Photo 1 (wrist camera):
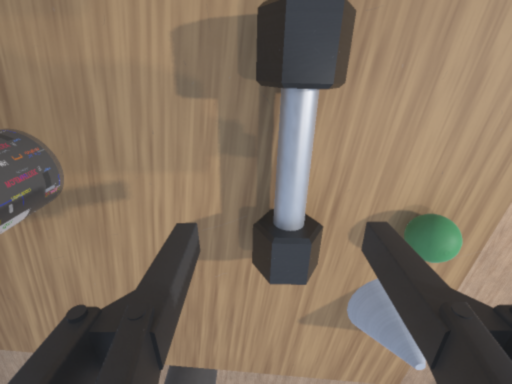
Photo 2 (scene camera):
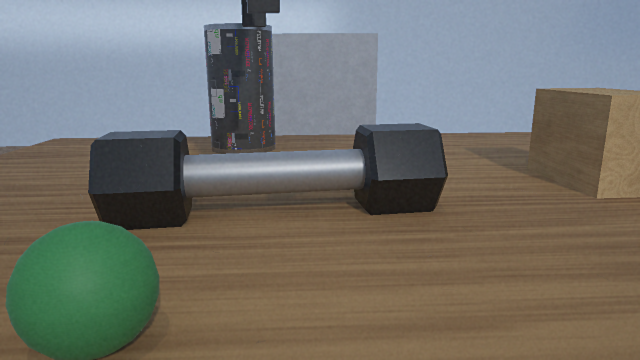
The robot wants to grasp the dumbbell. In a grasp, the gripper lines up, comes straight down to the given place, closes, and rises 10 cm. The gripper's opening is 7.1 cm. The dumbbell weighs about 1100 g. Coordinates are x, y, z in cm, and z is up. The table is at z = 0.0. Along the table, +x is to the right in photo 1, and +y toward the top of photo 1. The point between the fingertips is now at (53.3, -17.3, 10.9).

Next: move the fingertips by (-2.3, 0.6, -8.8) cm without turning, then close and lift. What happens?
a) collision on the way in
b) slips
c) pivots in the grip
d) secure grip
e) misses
a

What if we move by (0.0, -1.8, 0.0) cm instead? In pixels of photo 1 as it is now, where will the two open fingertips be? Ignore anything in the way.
(202, 270) and (356, 269)

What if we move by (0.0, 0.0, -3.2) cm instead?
(210, 203) and (341, 202)

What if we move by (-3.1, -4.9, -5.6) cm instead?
(177, 249) and (278, 249)

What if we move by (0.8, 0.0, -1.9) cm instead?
(223, 215) and (366, 214)

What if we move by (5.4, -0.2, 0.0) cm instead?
(322, 241) and (487, 240)

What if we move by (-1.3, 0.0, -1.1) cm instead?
(176, 224) and (327, 223)

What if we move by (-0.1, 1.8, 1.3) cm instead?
(183, 216) and (383, 214)
